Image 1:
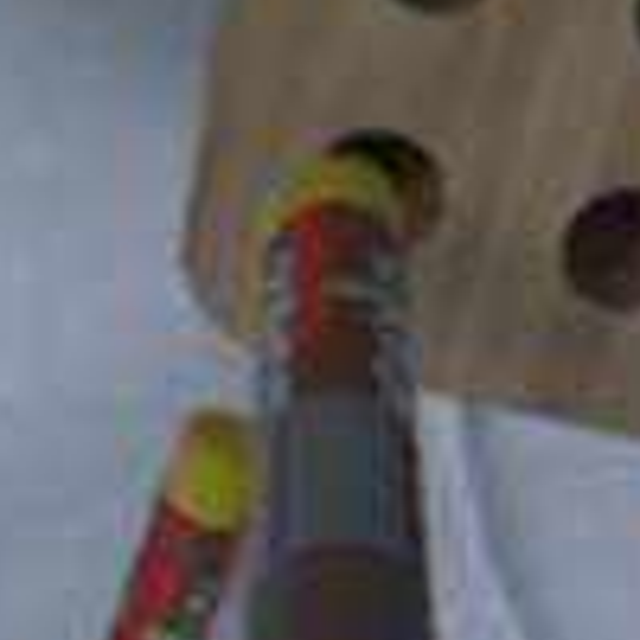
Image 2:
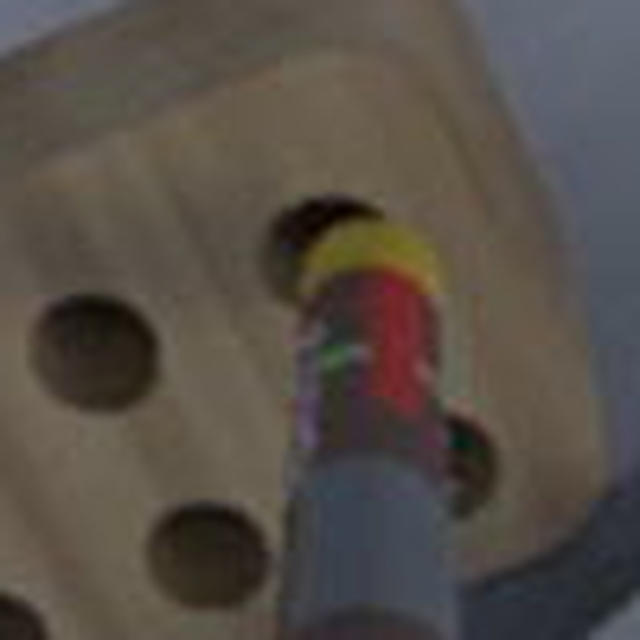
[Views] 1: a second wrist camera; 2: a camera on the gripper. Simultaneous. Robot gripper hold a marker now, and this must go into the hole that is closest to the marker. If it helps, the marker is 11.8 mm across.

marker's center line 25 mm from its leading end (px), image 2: (368, 413)
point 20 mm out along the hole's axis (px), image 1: (381, 294)
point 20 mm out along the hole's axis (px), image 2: (323, 360)
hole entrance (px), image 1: (375, 194)
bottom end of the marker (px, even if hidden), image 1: (333, 213)
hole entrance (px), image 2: (329, 260)
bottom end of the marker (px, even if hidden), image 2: (370, 277)
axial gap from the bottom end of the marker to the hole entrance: 0.0067 m
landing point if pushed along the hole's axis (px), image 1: (333, 182)
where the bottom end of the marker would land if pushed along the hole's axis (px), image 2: (370, 246)

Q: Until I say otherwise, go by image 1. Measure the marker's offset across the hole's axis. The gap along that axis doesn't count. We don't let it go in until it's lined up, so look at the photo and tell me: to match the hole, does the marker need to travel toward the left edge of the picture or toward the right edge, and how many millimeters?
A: Toward the right edge, 3.8 mm

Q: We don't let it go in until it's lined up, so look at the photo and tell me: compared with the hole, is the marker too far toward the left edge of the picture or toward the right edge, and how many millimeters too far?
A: Toward the left edge, 3.8 mm
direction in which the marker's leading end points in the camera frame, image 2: [0.00, -0.38, 0.92]
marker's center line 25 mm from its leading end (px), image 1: (335, 348)
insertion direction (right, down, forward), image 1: [0.00, -0.38, 0.92]
